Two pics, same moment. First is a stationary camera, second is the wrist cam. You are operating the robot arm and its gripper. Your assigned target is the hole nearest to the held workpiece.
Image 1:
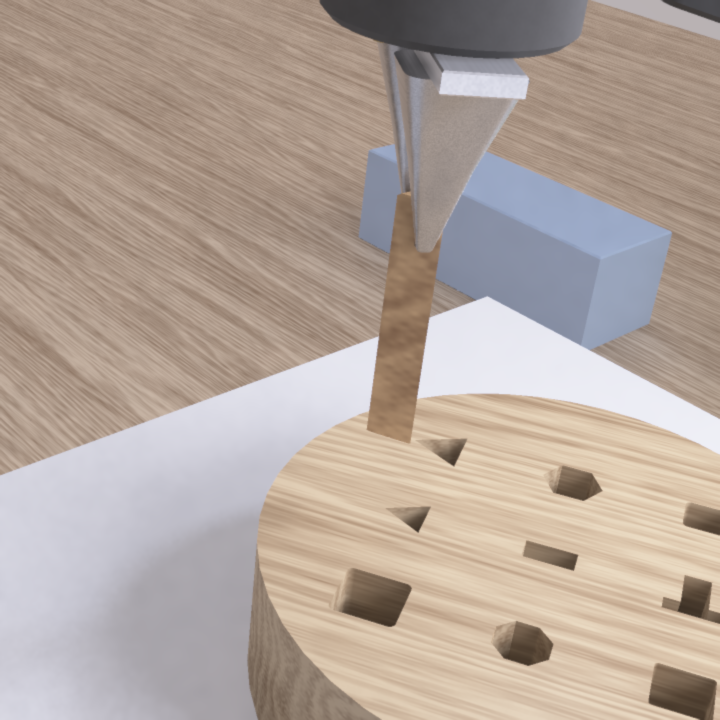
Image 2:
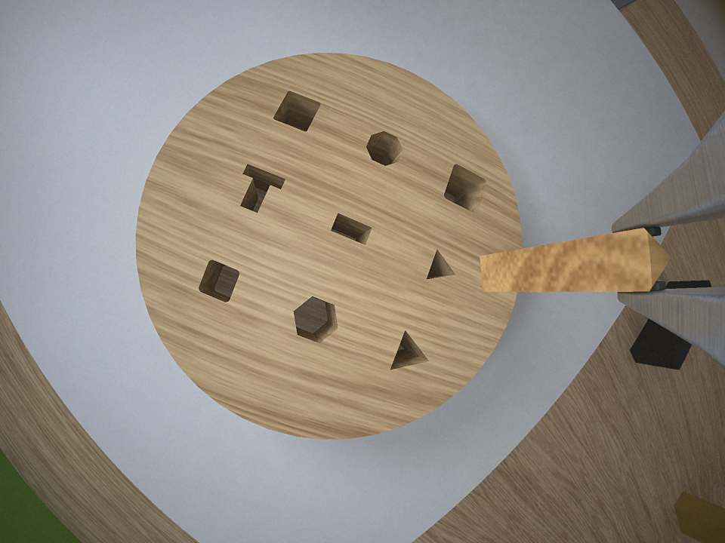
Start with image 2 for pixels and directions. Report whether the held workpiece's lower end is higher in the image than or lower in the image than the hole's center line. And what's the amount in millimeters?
5.0 mm lower
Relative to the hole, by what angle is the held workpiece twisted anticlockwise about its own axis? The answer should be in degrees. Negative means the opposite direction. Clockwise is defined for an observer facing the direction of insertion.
26
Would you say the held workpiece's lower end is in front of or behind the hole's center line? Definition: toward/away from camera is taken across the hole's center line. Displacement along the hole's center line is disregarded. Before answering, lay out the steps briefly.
Image 2: tip at (489, 273), hole at (439, 267)
Image 1: tip at (392, 431), hole at (411, 515)
Let g be the gap along the axis, d the offset away from image 2's camera, and s the offset downward in image 2
s ≈ 5.0 mm
In image 2 it looks 20.5 mm out along the axis: 0.42 g + 0.91 d - 0.03 s = 20.5
In image 1 it looks 25.4 mm out along the axis: 0.8 g - 0.17 d + 0.57 s = 25.4
Solving: g = 30.1 mm, d = 8.8 mm
=> behind
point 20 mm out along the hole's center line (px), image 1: (419, 466)
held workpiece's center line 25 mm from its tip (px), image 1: (402, 364)
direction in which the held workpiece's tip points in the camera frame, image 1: [-0.10, 0.86, 0.50]
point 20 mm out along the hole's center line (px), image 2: (458, 264)
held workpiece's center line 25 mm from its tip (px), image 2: (524, 270)
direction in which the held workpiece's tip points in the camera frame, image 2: [-0.22, 0.03, 0.97]
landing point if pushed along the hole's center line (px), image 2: (457, 275)
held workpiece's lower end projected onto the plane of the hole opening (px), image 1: (382, 506)
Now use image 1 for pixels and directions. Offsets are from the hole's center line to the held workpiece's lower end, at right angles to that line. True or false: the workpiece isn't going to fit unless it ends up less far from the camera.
True
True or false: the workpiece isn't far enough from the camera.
False
